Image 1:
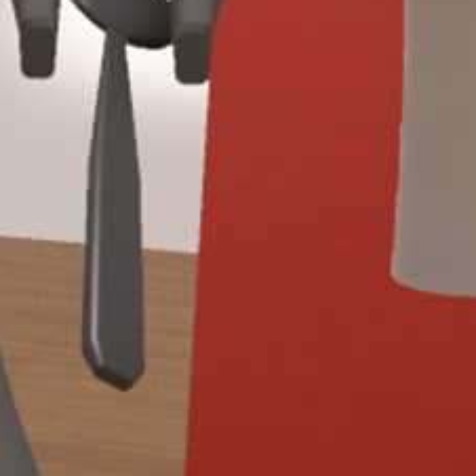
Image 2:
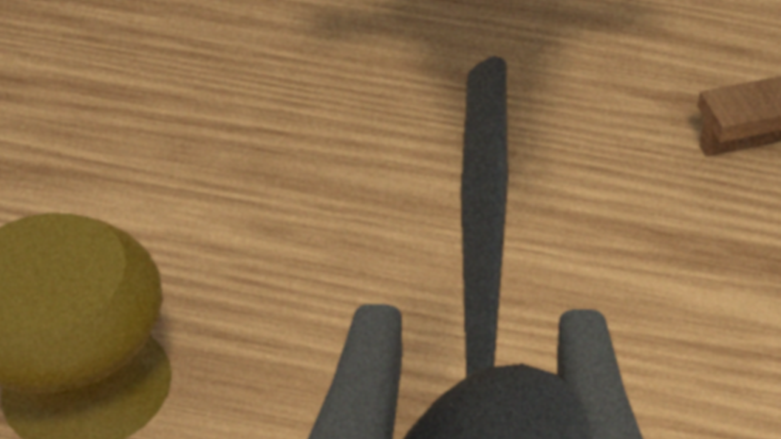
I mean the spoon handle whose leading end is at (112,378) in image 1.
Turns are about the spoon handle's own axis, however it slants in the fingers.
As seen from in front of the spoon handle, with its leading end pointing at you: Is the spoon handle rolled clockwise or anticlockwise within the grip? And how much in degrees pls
clockwise, 30°

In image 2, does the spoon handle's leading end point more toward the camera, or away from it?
away

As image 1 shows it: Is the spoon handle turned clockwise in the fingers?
yes

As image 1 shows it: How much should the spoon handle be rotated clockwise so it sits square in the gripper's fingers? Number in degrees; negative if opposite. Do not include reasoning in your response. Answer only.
-30

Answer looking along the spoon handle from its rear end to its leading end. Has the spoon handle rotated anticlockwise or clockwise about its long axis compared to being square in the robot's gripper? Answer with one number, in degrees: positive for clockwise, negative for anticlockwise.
-30
